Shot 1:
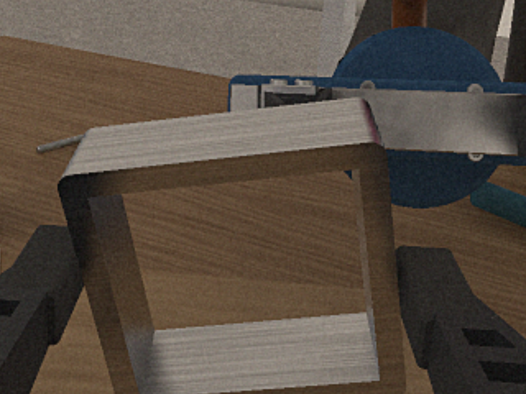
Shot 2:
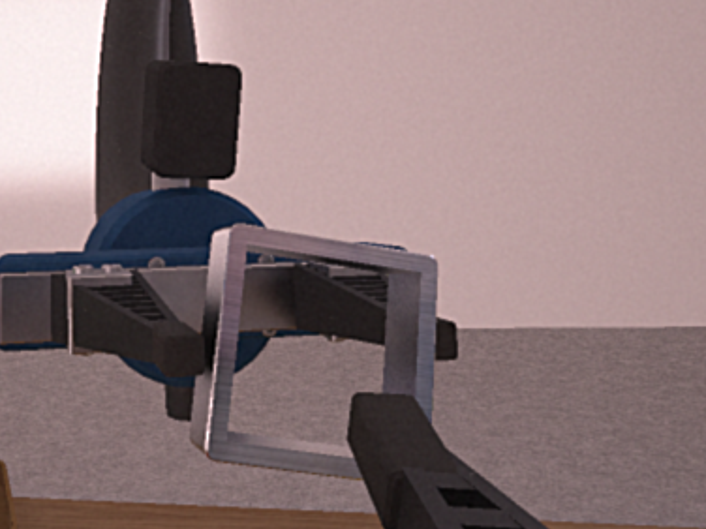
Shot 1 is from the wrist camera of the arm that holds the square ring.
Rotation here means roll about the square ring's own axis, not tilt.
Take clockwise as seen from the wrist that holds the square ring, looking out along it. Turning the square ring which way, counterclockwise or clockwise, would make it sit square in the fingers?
clockwise
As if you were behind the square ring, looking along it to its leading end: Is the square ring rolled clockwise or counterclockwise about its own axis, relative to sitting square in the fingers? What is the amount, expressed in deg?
counterclockwise, 10.7°
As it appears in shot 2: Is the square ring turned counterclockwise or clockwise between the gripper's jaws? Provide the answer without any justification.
clockwise
